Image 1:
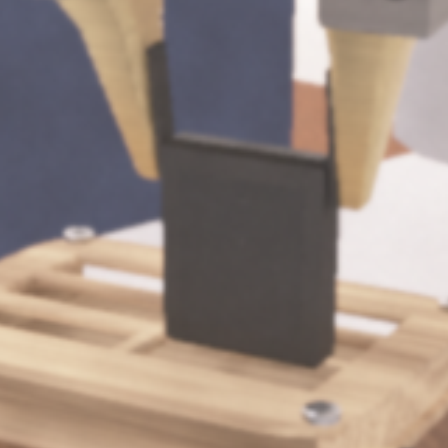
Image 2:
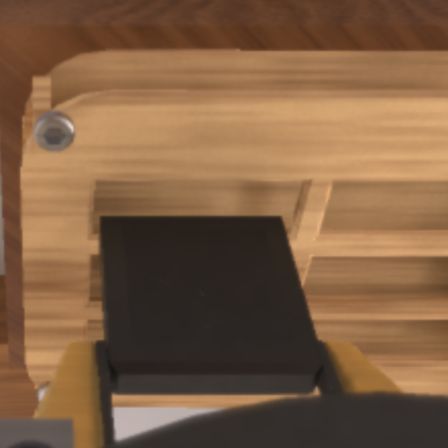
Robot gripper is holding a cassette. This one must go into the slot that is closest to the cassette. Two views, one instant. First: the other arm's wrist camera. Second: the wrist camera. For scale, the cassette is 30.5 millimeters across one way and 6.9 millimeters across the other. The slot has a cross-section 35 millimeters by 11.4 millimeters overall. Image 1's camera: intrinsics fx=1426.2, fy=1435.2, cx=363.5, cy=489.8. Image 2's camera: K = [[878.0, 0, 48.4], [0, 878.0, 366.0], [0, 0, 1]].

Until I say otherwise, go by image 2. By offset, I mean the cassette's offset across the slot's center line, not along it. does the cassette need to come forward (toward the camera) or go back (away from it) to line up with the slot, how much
forward, 2.5 mm
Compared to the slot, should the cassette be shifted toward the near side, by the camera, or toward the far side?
Toward the near side, 2.5 mm.
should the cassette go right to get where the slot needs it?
yes
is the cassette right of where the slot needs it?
no
